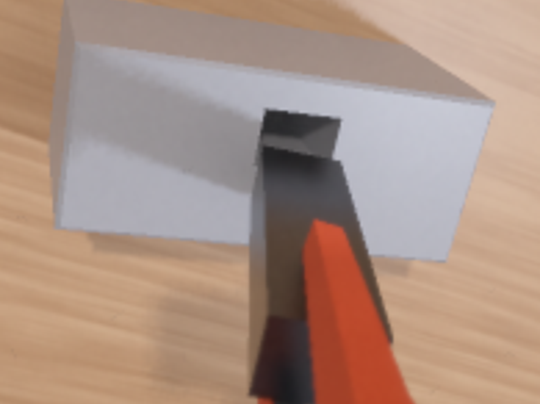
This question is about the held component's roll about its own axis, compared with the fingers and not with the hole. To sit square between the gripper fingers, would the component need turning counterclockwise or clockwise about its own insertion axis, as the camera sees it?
Clockwise

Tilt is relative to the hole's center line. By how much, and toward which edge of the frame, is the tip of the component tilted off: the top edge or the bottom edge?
4° toward the bottom edge

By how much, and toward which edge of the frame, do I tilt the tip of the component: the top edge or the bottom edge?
4° toward the top edge

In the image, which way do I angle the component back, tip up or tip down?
Tip up

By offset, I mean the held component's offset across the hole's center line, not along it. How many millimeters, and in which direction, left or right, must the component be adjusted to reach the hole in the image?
1.7 mm, right

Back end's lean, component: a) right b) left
b

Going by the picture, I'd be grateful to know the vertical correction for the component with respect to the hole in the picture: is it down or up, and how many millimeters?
Up, 7.5 mm

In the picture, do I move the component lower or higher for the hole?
Move it higher in the picture.

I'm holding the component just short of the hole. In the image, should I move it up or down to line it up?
up
